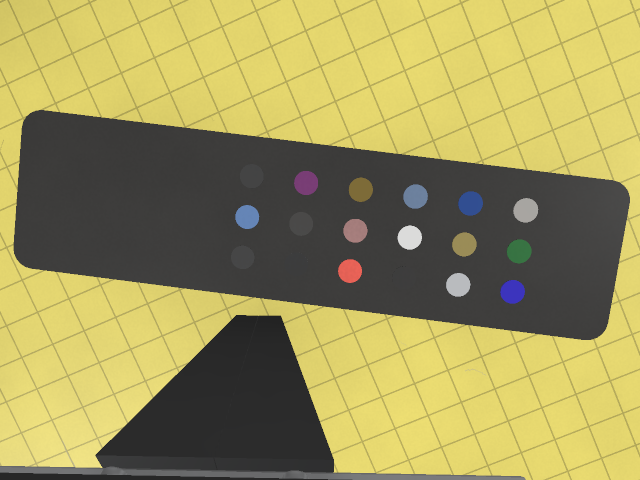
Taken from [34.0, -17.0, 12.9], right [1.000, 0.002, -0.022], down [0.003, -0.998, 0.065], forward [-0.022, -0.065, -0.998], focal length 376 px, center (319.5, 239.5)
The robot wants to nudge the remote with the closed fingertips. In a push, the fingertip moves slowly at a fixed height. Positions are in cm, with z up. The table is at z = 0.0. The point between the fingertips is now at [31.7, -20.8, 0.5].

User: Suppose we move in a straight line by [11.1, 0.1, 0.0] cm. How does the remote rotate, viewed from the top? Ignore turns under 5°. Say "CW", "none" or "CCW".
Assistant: none
